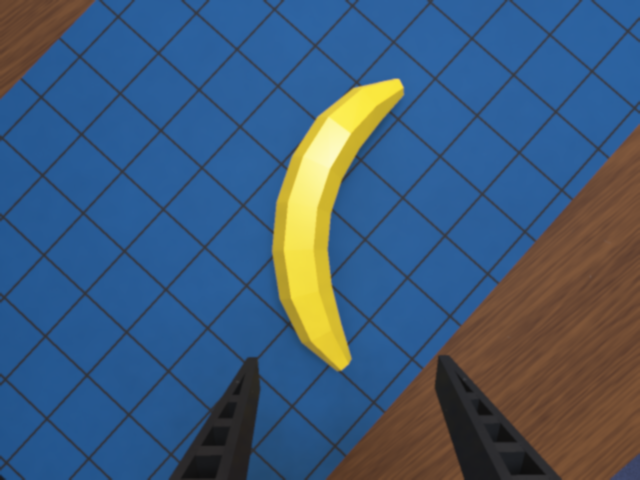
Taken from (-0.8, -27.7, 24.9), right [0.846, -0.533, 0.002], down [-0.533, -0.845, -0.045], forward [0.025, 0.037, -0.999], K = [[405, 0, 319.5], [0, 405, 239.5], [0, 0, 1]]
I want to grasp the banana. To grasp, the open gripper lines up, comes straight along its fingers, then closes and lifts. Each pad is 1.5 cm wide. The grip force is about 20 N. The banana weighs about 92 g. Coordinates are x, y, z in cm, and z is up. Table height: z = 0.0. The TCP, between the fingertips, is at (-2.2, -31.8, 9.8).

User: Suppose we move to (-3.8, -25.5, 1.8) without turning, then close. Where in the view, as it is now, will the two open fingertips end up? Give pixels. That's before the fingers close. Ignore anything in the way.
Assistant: (197, 253) and (311, 252)

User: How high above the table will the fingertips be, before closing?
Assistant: 1.8 cm

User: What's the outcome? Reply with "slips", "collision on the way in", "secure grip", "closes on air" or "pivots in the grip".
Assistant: collision on the way in
